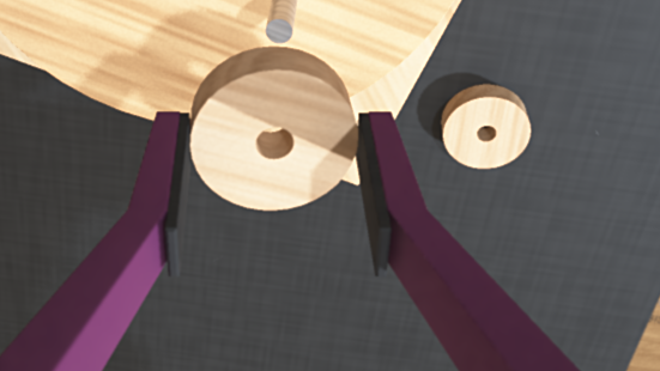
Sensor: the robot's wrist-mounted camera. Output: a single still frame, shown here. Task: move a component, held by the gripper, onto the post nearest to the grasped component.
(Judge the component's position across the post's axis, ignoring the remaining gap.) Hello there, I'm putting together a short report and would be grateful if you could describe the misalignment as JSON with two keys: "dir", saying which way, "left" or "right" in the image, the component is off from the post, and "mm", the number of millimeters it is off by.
{"dir": "right", "mm": 1}
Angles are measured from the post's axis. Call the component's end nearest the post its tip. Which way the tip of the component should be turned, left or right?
It should be turned to the right.
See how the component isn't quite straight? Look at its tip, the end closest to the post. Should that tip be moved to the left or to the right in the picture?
Right
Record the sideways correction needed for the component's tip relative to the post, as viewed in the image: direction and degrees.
Right, 9°
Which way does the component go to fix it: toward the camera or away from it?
Toward the camera, 2 mm.
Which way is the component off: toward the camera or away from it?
Away from the camera, 2 mm.
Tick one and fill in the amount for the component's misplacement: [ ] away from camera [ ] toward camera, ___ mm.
Away from camera, 2 mm
